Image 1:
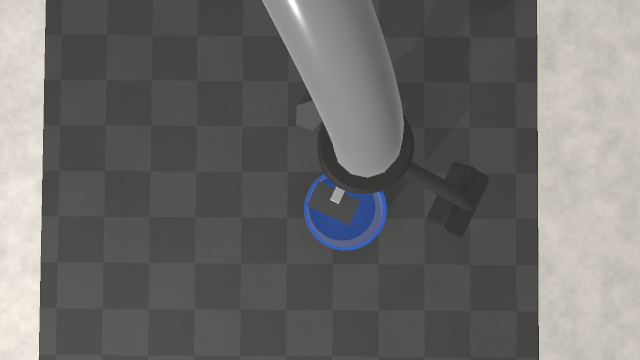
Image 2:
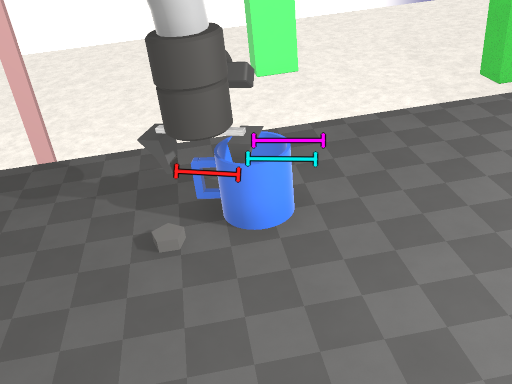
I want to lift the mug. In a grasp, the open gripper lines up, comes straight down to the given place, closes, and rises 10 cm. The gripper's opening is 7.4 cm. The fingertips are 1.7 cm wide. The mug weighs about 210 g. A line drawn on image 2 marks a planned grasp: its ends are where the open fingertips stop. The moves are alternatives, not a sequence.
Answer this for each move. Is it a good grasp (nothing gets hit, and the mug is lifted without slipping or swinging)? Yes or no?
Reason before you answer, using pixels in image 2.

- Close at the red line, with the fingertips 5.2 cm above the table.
Open fingertips: [176, 171] and [238, 174]
Way in: clear.
The fingers overlap it by 2.7 cm from their tips.
Width at the pads: 3.9 cm
Once gripped, the pads press on it head-on.
Weight: about 210 g
Center of mass: [250, 184], 4.5 cm horizontally from the middle of where it's gripped
The pads can hold that.
Answer: Yes

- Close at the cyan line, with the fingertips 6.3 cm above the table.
Open fingertips: [247, 158] and [315, 159]
Way in: clear.
The fingers overlap it by 1.6 cm from their tips.
Width at the pads: 0.5 cm
Once gripped, the pads press on it about 5° from head-on.
Weight: about 210 g
Center of mass: [250, 184], 4.5 cm horizontally from the middle of where it's gripped
The pads can hold that.
Answer: Yes
